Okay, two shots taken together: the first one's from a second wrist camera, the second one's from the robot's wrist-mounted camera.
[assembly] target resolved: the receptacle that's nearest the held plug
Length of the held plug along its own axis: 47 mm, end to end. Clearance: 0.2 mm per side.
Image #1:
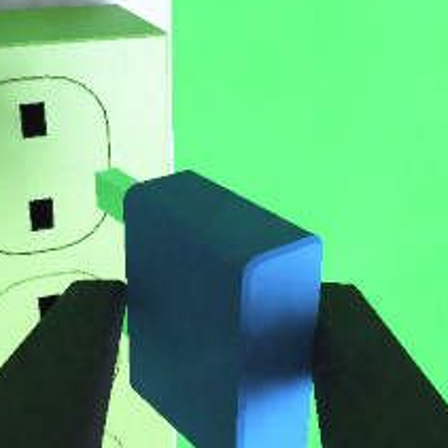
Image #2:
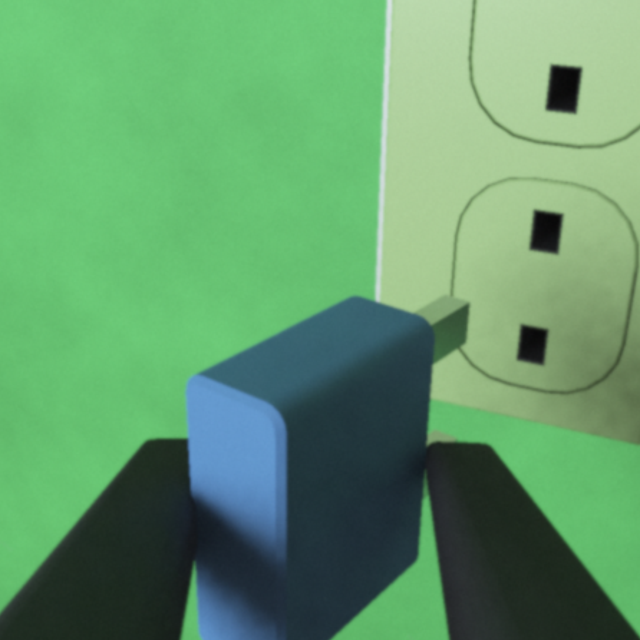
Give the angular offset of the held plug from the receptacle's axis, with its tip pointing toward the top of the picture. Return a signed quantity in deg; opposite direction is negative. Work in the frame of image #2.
-1
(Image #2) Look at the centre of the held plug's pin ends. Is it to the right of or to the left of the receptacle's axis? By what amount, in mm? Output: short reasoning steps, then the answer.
Tip at (451, 386), receptacle at (539, 290)
Gap along the axis ≈ 40.8 mm
Pushed straight in, it lands at (519, 287)
Its miss has a component of 19.6 px to the left
Scale that way ≈ 5.53 px/mm
Offset = 19.6 / 5.53 = 3.5 mm
Final answer: Left, 3.5 mm
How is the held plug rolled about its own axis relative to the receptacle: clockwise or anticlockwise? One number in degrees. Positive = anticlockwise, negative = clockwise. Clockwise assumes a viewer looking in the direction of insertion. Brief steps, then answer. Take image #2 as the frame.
Across its tip, its midline runs from (440, 382) to (463, 390)
Matched to the receptacle, that would run from (440, 382) to (463, 390)
So it's rolled about 0°
Final answer: 0
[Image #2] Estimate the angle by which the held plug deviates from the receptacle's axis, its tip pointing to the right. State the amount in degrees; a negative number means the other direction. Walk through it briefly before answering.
Tip at (451, 386)
30 mm back along its center line: (325, 475)
If it were straight, that would be at (376, 495)
The difference has a component of 55.3 px to the left
At about 7.8 px/mm, that's 55.3 / 7.8 = 7.1 mm
Its back end leans asin(7.1 / 30) = 14° that way, so its tip points to the right
Final answer: 14
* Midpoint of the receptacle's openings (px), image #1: (37, 168)
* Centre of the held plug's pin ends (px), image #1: (107, 243)
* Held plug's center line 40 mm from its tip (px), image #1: (250, 347)
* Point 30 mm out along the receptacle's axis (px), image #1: (72, 223)
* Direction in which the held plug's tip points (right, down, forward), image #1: [-0.63, -0.34, 0.70]
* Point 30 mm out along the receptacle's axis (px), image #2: (495, 359)
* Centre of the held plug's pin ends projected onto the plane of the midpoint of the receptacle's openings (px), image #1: (53, 165)
